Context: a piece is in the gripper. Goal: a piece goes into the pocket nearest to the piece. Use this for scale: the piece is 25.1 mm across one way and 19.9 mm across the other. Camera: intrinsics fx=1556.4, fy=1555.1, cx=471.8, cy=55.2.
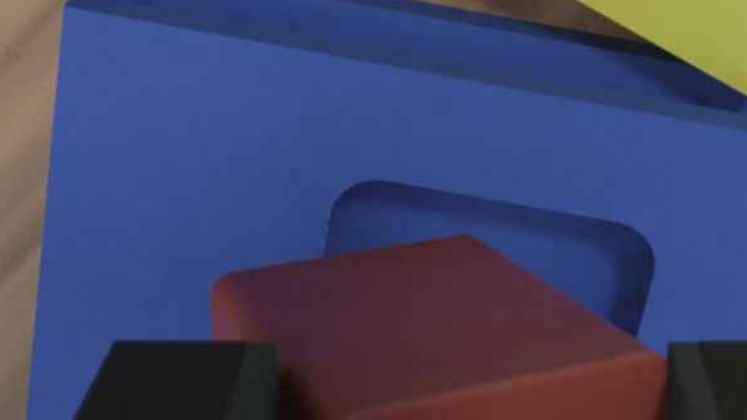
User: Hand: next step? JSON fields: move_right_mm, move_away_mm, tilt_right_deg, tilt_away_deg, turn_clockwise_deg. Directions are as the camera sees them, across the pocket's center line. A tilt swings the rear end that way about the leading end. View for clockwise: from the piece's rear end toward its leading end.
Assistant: {"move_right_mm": 10.6, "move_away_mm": 0.1, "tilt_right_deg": -23, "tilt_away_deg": 17, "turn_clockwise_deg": 11}
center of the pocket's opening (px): [476, 318]
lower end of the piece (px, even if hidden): [354, 359]
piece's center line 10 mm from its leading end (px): [393, 397]
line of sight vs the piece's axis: 26.8°
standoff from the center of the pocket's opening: 9.0 mm
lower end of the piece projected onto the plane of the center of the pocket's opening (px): [363, 305]
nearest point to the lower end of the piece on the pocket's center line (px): [473, 372]
